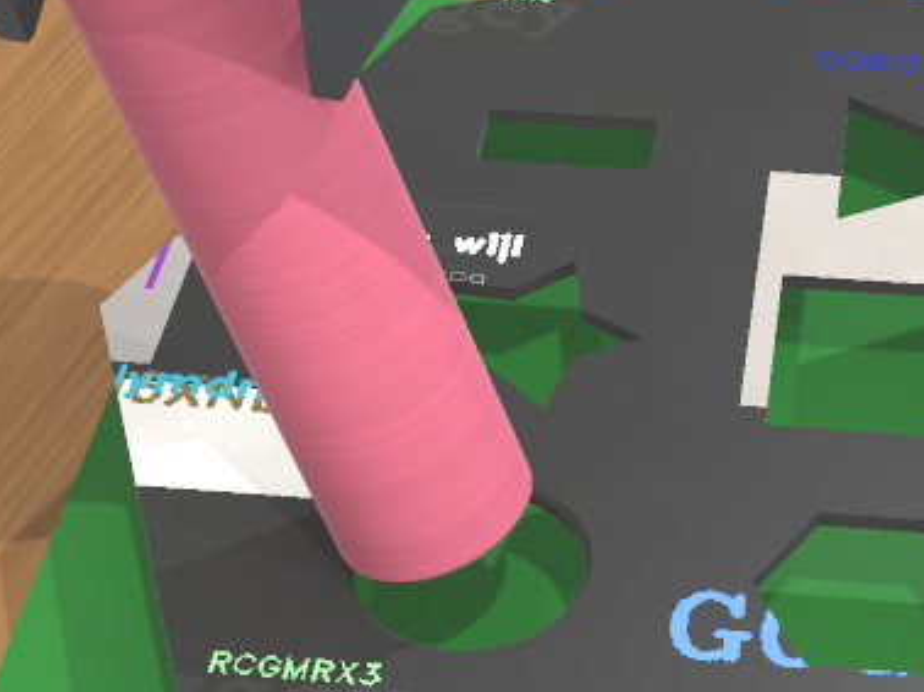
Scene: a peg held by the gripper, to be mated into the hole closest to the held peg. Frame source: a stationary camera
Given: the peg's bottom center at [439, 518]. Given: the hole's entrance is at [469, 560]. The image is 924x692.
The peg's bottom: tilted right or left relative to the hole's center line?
Right

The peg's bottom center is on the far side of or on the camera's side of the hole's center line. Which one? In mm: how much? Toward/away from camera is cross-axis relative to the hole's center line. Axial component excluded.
5 mm to the far side

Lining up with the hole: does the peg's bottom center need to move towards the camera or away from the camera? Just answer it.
Towards

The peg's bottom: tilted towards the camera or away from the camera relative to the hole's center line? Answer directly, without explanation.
Towards

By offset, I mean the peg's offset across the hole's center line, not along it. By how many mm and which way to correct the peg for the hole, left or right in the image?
4 mm right

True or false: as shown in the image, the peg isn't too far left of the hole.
False
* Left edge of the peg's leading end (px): [355, 544]
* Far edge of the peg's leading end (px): [438, 463]
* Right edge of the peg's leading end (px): [523, 491]
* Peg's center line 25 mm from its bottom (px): [379, 391]
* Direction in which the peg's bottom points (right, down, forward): [0.30, 0.80, 0.52]
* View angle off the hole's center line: 45.5°
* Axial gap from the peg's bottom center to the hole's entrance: 4 mm
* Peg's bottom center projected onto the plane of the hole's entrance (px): [440, 538]
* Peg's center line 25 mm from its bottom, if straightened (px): [430, 390]
